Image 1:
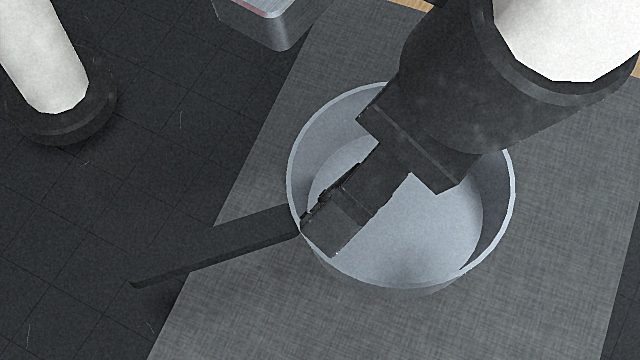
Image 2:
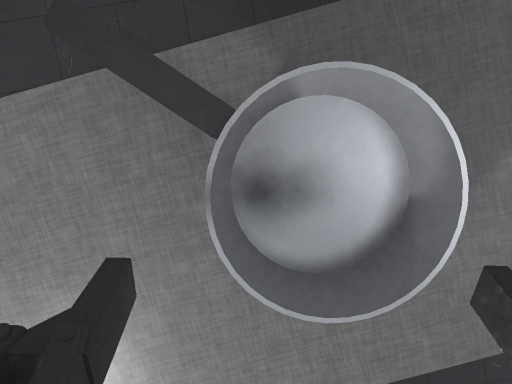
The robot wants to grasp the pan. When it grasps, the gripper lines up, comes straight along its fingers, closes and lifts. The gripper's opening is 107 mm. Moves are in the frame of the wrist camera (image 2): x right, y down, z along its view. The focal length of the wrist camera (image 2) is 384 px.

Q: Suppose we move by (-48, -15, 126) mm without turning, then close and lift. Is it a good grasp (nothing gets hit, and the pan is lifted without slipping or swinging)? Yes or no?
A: No
